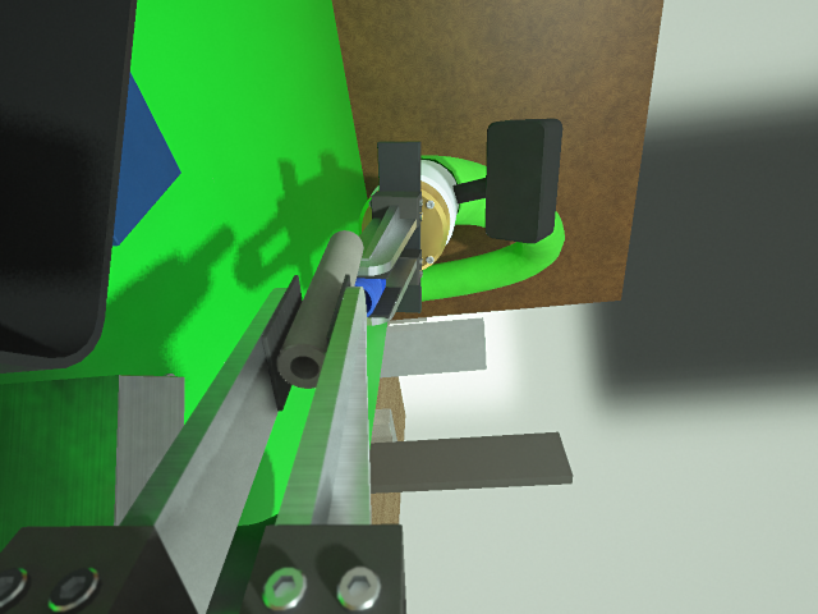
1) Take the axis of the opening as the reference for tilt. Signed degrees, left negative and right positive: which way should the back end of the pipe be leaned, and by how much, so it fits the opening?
-8.0°
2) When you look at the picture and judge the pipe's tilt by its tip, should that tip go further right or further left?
The tip should go further right.
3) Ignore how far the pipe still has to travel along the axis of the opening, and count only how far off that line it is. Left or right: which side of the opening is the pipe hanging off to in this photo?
left
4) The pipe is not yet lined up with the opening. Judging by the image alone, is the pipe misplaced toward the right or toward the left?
Toward the left
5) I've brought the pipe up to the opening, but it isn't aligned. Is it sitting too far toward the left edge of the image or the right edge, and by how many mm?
The left edge, 1.7 mm
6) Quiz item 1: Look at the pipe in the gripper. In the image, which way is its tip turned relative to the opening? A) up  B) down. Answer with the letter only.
A
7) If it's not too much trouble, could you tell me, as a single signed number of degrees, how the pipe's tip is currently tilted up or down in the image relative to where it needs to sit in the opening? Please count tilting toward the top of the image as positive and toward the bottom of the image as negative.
+4.7°
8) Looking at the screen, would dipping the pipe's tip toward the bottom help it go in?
Yes
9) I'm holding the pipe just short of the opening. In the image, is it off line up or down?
up
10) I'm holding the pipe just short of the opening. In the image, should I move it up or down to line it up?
down
